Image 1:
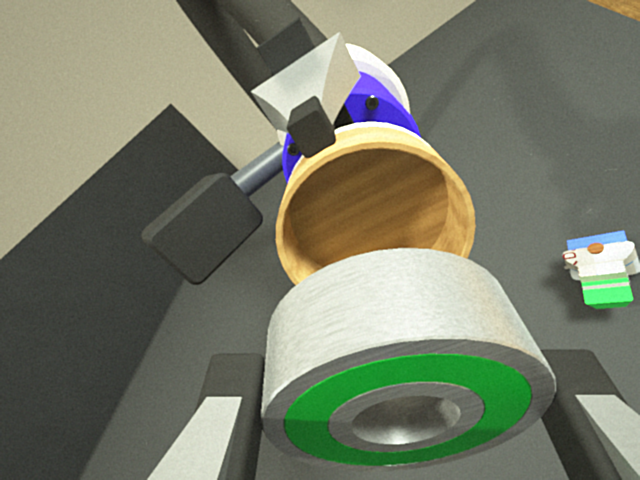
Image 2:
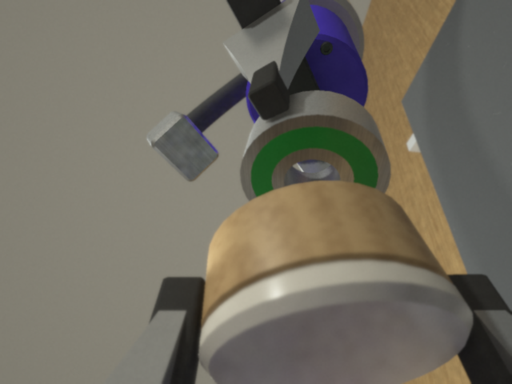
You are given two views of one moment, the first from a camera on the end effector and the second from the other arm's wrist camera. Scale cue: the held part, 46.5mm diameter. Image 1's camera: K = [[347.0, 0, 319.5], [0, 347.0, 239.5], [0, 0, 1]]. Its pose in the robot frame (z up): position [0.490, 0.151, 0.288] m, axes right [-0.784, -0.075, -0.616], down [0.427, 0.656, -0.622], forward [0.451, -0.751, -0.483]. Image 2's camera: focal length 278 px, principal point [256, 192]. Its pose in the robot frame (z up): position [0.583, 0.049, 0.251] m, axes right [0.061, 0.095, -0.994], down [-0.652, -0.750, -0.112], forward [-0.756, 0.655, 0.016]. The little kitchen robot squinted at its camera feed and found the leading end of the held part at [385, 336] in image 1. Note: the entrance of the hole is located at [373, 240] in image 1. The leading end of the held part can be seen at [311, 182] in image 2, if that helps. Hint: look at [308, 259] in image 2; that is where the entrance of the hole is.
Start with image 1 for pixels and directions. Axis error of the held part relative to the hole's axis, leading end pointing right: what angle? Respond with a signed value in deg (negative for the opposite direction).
-2
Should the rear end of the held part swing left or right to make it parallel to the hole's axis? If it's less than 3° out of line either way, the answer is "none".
none
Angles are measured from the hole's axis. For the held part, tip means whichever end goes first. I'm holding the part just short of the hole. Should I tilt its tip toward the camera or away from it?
Away from the camera.
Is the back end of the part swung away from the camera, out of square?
Yes
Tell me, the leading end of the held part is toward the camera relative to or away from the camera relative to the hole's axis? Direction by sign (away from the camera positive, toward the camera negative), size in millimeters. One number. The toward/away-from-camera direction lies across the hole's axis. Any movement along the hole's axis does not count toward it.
7
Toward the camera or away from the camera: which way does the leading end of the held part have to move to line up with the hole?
Toward
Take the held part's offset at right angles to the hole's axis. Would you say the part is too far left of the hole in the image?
Yes
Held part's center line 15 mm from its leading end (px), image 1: [403, 413]
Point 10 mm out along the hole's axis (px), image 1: [378, 262]
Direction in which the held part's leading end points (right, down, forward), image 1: [-0.05, -0.63, 0.77]
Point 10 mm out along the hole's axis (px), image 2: [301, 229]
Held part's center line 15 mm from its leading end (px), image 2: [311, 155]
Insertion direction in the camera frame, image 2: [0.06, 0.64, -0.76]
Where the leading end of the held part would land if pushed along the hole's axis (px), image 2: [334, 248]
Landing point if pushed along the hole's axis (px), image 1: [372, 264]
